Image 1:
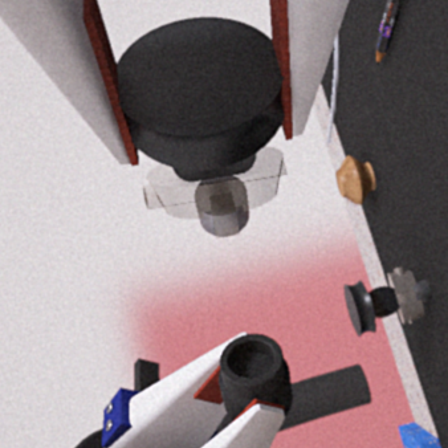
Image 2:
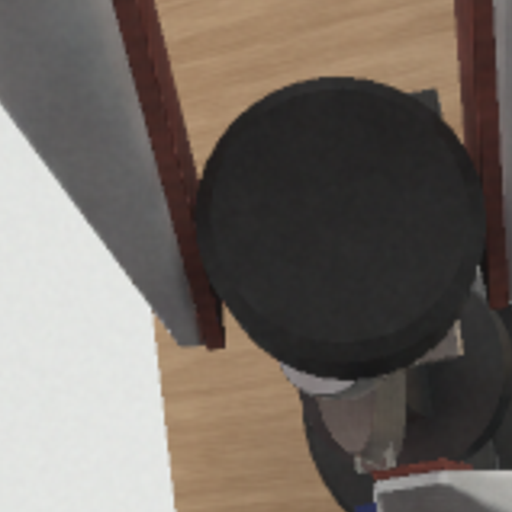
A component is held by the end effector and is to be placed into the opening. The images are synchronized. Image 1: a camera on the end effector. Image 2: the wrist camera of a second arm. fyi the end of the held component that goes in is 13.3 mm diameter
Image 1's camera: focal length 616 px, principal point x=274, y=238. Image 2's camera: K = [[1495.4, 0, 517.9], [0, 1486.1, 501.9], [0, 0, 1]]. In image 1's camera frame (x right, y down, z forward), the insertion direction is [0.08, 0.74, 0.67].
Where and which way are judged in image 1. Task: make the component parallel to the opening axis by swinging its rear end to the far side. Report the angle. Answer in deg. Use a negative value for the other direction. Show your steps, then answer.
If it were straight, the component would be seen about 51° from end-on
It's seen about 36° from end-on
Its rear end leans 51 - 36 = 15° to the near side, so its tip points to the far side
Answer: 15
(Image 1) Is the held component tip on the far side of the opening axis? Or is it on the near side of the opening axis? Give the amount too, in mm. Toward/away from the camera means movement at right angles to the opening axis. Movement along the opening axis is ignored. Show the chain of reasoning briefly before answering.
Tip at x=224, y=217, opening at x=251, y=357
Gap along the axis ≈ 53.7 mm
Pushed straight in, it lands at x=247, y=346
Its miss has a component of 12.4 px to the far side
Scale that way ≈ 2.52 px/mm
Offset = 12.4 / 2.52 = 4.9 mm
Answer: Far side, 4.9 mm
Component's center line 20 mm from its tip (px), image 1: x=215, y=167
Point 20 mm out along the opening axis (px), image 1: x=243, y=315
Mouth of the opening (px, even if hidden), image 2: x=349, y=270
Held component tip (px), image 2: x=323, y=346
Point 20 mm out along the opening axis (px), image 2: x=355, y=303
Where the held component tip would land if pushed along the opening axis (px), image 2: x=297, y=272
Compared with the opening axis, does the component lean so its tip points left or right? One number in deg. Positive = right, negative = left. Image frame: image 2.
-15
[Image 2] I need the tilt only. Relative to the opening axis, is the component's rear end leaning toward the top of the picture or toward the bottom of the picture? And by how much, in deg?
Up, 2 deg
